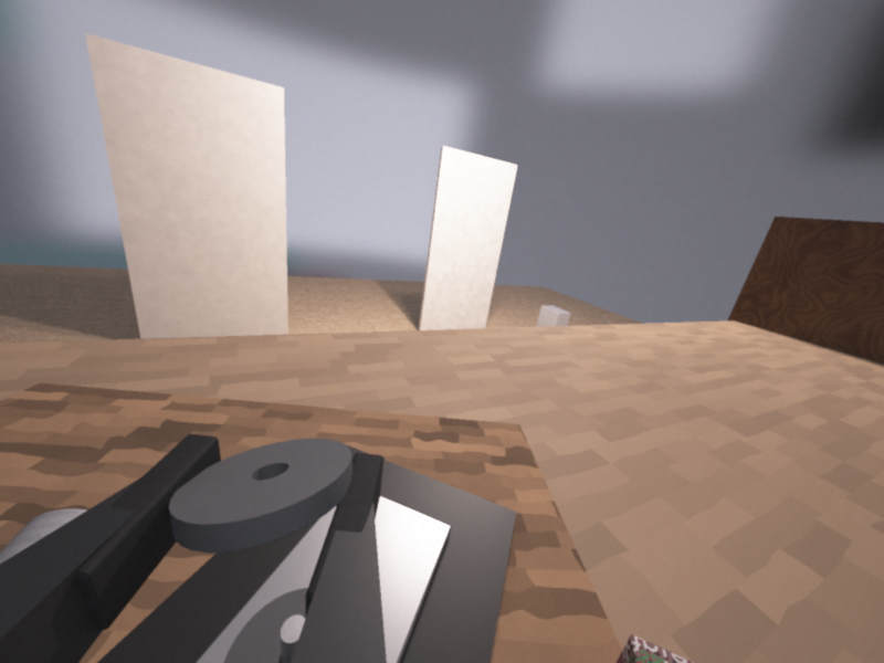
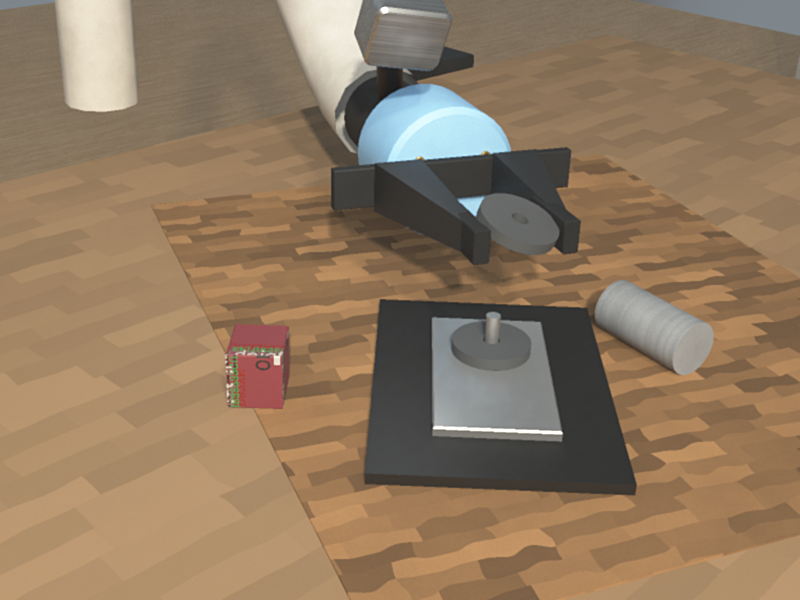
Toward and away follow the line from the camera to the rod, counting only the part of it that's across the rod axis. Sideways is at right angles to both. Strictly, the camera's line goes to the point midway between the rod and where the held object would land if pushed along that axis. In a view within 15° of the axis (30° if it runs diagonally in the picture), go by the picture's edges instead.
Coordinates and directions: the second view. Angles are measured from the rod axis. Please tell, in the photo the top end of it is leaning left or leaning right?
right

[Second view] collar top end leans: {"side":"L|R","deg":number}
{"side":"R","deg":18}

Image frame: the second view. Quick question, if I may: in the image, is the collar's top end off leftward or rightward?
It is off 18° rightward.

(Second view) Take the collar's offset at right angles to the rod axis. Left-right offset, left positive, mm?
-6.0 mm

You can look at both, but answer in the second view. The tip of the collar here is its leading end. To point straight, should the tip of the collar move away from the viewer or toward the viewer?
toward
